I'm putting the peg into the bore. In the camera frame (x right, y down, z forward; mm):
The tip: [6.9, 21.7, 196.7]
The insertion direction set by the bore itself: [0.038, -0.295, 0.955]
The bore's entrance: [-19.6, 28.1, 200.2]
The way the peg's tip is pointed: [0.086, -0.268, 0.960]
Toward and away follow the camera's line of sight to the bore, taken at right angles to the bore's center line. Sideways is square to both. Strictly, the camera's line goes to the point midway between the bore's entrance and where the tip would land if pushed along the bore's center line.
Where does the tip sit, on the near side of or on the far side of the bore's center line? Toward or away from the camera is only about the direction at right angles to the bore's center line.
Near side

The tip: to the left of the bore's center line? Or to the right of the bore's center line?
Right

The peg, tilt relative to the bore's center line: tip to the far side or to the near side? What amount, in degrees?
Far side, 1.1°
